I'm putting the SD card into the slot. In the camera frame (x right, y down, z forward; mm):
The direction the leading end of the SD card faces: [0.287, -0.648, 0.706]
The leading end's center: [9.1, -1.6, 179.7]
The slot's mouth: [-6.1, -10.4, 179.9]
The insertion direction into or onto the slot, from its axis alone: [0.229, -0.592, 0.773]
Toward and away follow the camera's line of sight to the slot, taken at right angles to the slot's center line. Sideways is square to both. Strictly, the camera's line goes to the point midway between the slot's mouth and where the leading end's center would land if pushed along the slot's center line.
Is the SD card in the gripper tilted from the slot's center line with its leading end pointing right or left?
Right

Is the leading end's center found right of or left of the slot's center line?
Right

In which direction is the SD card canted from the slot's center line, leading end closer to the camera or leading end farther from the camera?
Closer

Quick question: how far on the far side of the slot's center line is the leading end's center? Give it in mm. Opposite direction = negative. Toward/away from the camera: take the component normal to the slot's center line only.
1.8
